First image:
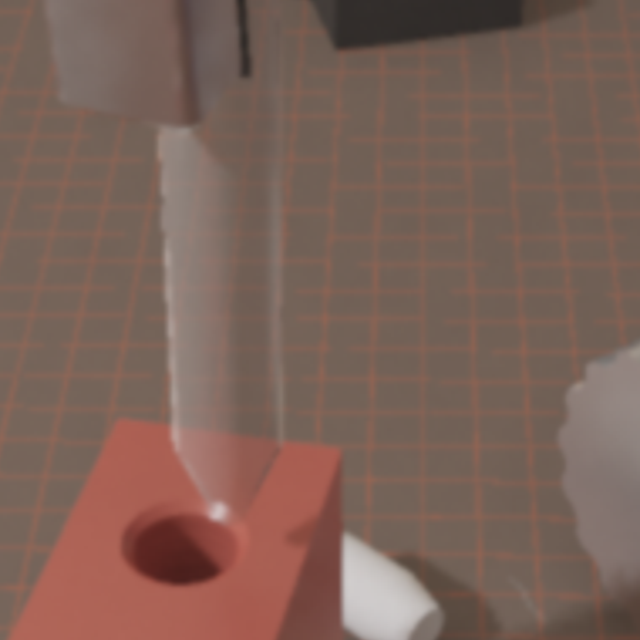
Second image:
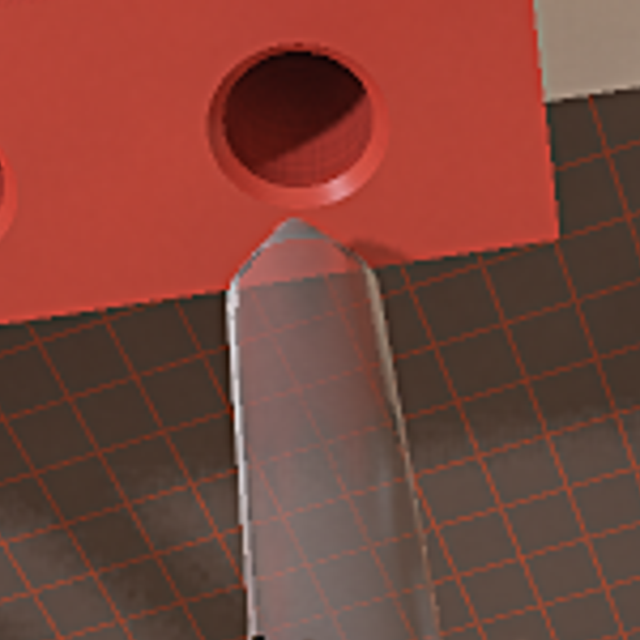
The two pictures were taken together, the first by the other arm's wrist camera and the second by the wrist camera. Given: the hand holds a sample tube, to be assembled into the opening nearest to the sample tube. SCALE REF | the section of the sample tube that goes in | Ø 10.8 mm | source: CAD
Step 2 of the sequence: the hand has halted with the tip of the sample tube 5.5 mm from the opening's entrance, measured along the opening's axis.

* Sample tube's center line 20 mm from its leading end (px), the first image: (226,356)
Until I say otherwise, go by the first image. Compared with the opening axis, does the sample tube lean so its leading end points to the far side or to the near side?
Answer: Near side
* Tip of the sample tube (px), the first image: (230,517)
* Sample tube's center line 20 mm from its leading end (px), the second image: (314,388)
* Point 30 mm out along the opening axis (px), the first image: (165,310)
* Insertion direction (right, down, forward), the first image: [0.01, 0.74, 0.67]
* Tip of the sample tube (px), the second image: (295,233)
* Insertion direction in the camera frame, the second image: [0.00, -0.62, 0.79]
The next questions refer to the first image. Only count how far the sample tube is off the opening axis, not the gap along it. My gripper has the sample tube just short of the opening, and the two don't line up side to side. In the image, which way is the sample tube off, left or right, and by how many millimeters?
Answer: Right, 4.9 mm
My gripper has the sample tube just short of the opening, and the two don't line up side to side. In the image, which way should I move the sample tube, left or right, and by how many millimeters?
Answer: Left, 4.9 mm
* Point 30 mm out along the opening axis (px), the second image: (300,353)
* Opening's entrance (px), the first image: (184,541)
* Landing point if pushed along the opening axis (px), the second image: (294,196)
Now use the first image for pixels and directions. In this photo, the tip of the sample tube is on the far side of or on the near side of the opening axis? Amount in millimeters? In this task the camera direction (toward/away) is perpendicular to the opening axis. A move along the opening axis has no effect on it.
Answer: Near side, 3.0 mm
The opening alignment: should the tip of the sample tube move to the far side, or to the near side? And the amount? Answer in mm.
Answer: Far side, 3.0 mm
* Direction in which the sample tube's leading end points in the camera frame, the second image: [-0.07, -0.62, 0.78]
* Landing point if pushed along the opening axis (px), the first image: (233,557)
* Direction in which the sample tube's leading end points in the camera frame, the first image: [-0.01, 0.78, 0.62]
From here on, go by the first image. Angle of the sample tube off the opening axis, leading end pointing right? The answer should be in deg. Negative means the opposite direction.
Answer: -2
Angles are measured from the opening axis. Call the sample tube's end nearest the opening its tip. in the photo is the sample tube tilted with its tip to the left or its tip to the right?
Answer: left
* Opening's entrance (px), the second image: (298,128)
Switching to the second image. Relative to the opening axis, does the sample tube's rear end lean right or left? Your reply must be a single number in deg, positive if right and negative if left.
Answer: 4
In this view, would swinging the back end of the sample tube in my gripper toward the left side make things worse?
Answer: No
